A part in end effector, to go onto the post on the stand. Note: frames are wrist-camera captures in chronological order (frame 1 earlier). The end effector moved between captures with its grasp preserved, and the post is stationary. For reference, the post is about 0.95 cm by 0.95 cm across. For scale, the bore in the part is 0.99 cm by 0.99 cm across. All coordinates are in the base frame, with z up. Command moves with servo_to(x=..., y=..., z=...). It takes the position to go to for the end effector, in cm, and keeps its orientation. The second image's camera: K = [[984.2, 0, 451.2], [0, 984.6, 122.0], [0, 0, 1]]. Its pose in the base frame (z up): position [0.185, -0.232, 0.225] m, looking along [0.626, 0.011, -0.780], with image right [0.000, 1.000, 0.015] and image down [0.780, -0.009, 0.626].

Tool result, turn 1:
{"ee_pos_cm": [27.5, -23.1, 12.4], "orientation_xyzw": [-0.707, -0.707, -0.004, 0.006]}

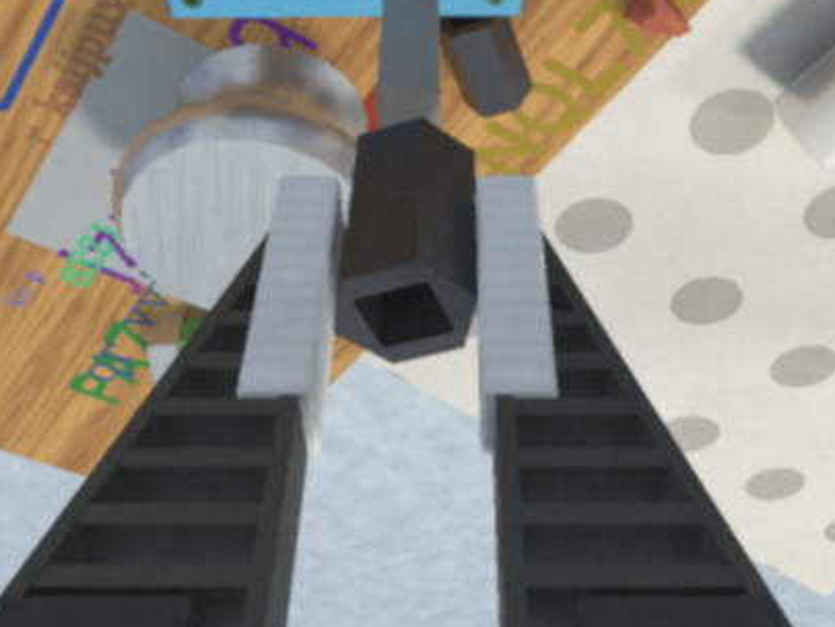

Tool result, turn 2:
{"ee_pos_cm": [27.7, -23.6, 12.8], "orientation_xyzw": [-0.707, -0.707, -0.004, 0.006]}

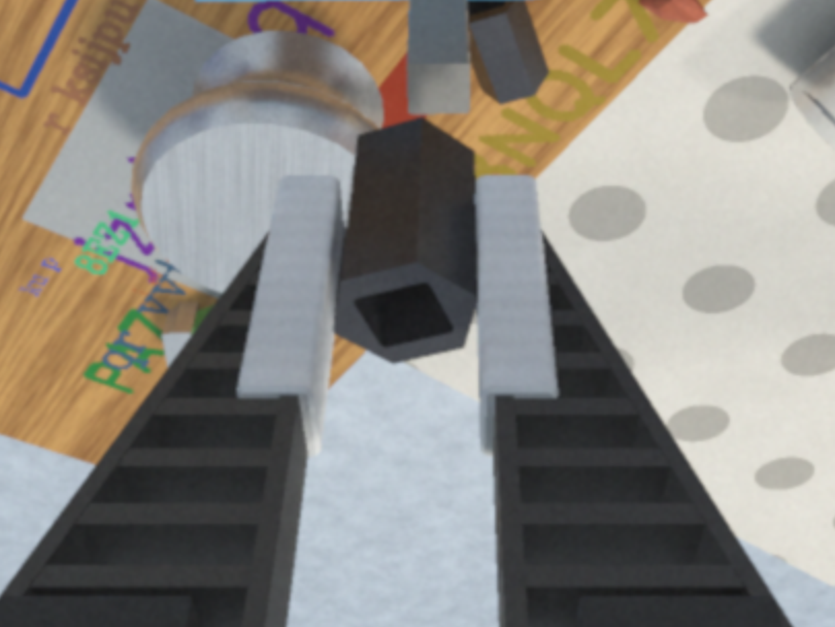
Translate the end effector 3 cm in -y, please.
servo_to(x=27.7, y=-26.6, z=12.8)
